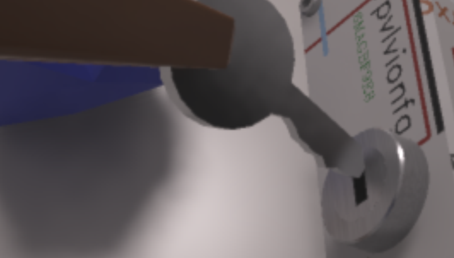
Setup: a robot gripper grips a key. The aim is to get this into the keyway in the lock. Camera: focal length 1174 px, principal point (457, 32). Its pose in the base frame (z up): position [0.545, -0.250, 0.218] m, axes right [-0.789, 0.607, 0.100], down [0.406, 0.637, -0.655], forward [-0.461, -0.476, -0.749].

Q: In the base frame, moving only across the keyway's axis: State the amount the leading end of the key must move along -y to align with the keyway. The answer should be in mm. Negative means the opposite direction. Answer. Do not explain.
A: -1.6
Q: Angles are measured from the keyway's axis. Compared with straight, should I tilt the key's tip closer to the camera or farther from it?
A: Farther from the camera.
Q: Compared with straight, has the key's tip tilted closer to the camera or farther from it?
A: Closer to the camera.
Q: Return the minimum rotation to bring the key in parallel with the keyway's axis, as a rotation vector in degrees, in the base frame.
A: [-4, 12, 11]
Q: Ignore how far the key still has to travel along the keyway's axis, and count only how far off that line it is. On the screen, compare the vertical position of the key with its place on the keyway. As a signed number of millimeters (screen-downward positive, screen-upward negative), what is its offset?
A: -1.7 mm
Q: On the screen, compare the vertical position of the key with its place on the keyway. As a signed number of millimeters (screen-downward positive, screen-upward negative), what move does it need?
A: +1.7 mm
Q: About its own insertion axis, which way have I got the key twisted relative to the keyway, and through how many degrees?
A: Clockwise, through 35 degrees.
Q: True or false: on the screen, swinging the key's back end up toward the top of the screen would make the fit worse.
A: True
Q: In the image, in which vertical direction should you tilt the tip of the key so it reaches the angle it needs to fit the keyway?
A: Up
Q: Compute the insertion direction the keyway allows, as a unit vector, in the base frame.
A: [-0.68, 0.36, -0.64]
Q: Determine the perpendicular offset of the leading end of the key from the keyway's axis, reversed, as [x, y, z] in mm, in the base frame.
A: [1.1, 1.6, -0.3]
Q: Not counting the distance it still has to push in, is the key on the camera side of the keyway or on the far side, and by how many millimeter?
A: On the far side, 1.1 mm.
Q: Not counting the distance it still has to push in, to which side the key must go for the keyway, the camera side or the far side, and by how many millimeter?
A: To the camera side, 1.1 mm.
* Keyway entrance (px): (359, 183)
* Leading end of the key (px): (357, 172)
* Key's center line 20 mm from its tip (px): (278, 102)
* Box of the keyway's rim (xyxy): [351, 161, 368, 206]
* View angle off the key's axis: 59 deg
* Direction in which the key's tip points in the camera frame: [0.60, 0.63, 0.50]
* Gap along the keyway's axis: 0.5 mm
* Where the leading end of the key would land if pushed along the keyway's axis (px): (359, 173)
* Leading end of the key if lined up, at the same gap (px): (357, 182)
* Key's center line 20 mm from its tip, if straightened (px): (265, 134)
